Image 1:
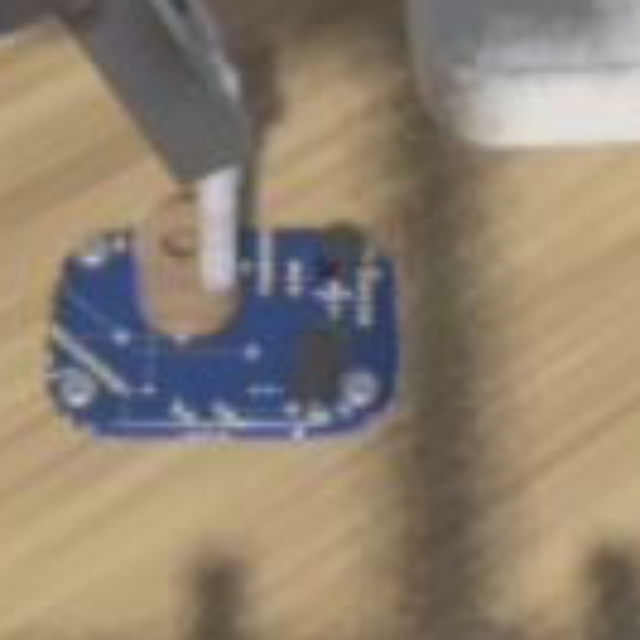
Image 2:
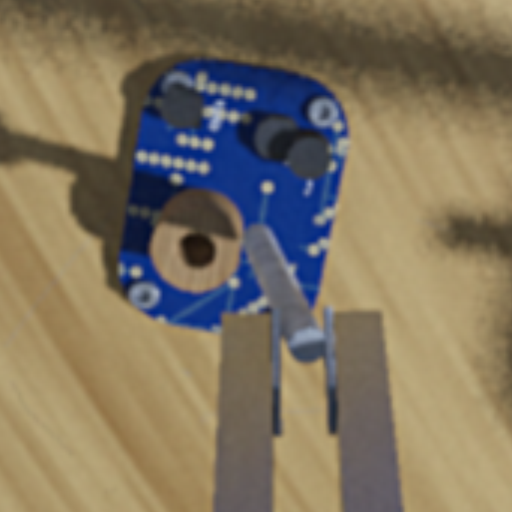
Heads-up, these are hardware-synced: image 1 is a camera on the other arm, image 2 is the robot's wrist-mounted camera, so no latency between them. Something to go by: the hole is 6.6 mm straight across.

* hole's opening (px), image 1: (184, 239)
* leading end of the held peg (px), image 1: (218, 273)
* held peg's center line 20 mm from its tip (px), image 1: (217, 192)
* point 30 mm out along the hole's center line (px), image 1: (173, 86)
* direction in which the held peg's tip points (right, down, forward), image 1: [-0.06, 0.57, 0.82]
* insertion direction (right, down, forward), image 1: [-0.02, 0.70, 0.72]
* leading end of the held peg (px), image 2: (256, 238)
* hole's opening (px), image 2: (195, 250)
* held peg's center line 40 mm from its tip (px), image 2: (301, 331)
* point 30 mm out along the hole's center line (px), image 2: (180, 319)
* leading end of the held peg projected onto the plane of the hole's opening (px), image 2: (257, 231)
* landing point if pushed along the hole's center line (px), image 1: (219, 291)
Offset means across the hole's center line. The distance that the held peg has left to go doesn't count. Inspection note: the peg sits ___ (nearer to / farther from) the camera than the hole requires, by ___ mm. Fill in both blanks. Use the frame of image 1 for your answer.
Nearer to, 9.9 mm
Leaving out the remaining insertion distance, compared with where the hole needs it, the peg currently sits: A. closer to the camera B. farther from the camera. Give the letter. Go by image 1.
A
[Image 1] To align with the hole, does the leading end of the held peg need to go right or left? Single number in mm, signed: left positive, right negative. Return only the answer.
4.4
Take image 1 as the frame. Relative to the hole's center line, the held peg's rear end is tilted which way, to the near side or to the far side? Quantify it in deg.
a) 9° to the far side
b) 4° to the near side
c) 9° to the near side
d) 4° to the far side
c
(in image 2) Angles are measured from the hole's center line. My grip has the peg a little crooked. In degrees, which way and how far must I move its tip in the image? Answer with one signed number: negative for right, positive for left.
-9°
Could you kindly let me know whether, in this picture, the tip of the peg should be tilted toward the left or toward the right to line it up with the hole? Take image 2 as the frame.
The tip should be tilted toward the right.
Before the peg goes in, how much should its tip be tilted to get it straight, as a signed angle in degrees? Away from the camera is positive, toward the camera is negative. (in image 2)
-2°
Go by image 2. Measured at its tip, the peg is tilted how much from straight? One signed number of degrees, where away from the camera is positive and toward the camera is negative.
+2°
